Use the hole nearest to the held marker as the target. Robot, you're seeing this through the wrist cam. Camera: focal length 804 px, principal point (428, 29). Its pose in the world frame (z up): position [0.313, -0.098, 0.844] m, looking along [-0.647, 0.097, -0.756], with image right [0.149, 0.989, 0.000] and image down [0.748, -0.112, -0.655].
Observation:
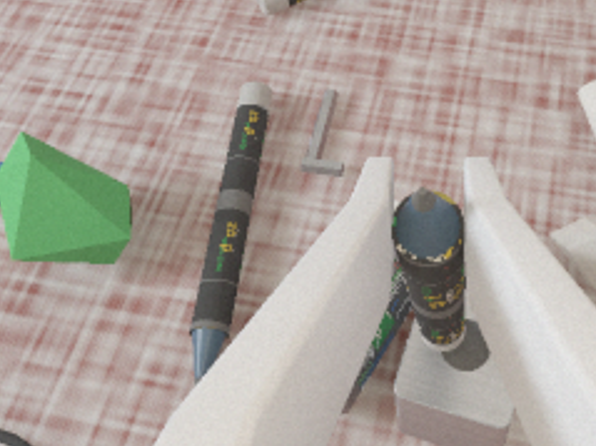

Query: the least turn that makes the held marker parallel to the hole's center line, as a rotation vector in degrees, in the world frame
[-4, -11, 0]
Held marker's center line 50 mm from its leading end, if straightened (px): (445, 264)
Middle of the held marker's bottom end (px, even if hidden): (442, 327)

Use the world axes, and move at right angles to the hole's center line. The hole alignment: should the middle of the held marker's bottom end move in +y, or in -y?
+y
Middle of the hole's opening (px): (465, 344)
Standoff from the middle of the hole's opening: 11 mm
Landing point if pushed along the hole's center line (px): (442, 339)
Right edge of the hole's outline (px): (491, 346)
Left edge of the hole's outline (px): (439, 342)
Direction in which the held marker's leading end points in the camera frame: [0.04, 0.50, 0.87]

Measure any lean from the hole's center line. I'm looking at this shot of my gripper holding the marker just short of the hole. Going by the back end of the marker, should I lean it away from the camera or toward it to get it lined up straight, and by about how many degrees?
Away from the camera, 11.2°

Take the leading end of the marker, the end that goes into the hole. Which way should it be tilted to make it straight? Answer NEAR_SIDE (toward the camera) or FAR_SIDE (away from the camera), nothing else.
NEAR_SIDE

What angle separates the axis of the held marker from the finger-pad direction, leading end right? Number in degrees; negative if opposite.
2.4
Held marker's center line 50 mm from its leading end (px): (438, 297)

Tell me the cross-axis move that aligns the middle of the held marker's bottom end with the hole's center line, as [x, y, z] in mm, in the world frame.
[3.1, 7.9, 0.0]
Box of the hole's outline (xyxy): [440, 319, 491, 371]
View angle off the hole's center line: 19.6°

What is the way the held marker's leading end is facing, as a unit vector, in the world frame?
[-0.18, 0.07, -0.98]
